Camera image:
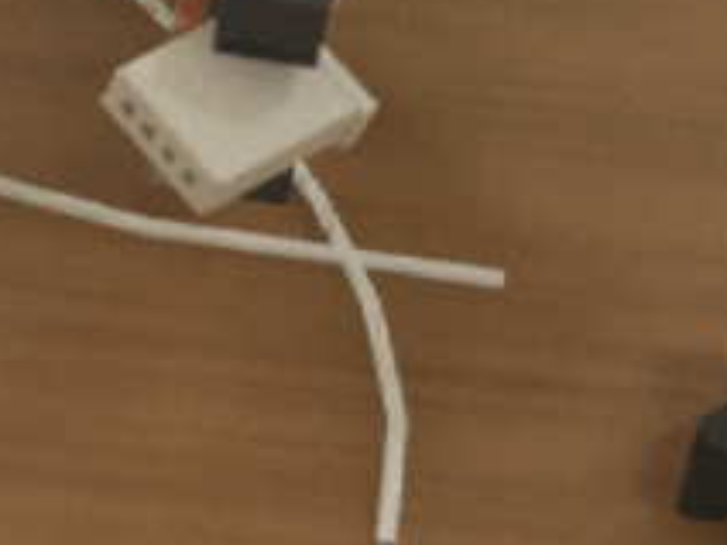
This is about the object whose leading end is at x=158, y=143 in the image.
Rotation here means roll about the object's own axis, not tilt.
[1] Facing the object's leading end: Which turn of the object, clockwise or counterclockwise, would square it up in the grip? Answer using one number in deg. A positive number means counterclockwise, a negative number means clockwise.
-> +18

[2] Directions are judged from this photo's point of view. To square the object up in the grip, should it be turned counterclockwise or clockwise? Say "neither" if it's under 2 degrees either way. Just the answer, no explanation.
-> counterclockwise

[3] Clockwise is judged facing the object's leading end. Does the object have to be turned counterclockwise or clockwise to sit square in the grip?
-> counterclockwise

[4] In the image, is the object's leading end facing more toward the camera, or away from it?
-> toward

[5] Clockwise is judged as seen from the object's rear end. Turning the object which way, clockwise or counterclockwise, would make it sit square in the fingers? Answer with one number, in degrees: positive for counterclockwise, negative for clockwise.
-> -18
